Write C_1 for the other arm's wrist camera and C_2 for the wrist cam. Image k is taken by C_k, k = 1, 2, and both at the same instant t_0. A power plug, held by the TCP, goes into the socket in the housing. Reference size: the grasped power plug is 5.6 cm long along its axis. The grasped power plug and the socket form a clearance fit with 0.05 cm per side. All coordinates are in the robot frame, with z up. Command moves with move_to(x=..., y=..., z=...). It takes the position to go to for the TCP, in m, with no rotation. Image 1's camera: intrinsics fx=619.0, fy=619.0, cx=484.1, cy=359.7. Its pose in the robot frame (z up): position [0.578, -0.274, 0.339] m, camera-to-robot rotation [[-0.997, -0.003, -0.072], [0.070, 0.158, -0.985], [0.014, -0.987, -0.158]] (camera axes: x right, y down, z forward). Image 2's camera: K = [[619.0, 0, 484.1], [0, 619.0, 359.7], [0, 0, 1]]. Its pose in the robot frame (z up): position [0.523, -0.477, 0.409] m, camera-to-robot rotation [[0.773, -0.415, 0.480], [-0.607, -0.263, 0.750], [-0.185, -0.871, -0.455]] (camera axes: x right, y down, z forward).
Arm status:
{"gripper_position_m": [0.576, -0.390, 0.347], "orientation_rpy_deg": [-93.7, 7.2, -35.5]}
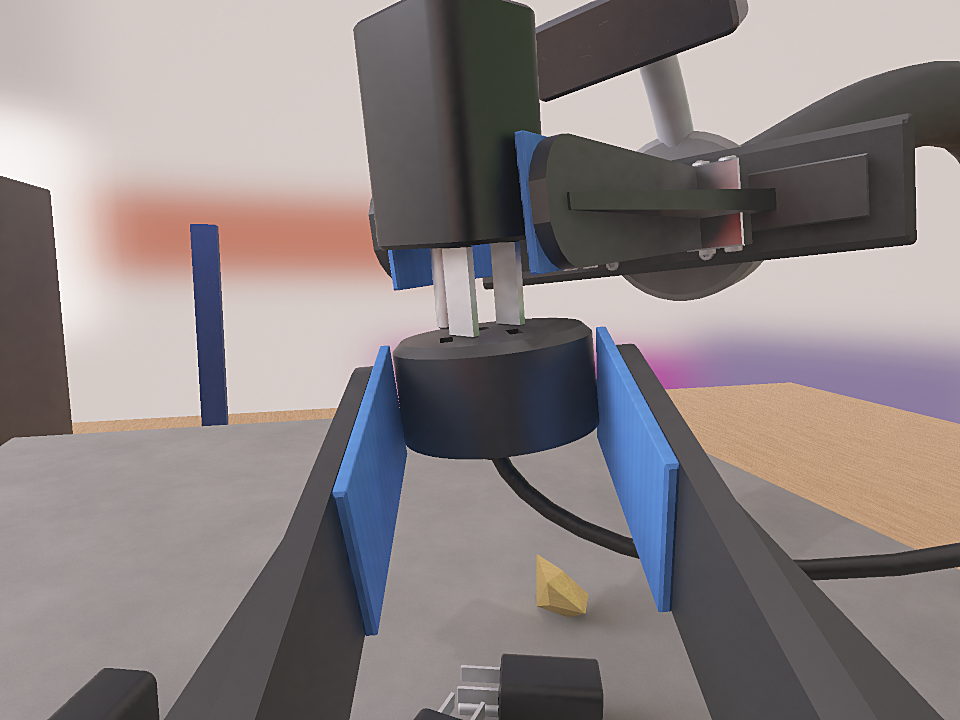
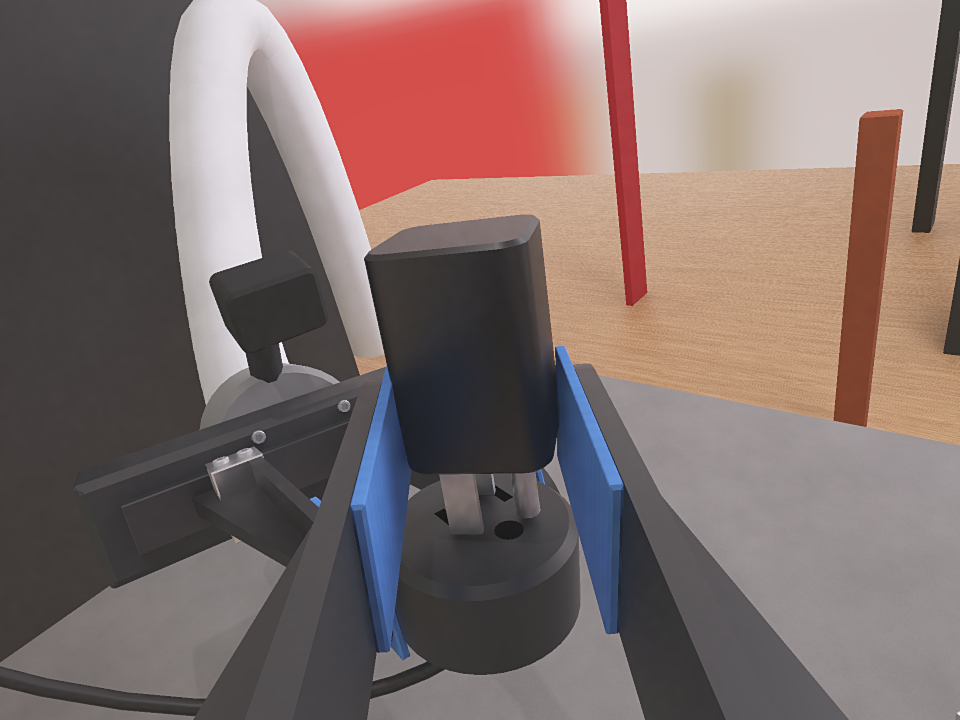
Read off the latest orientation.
[-93.7, 7.2, -35.5]
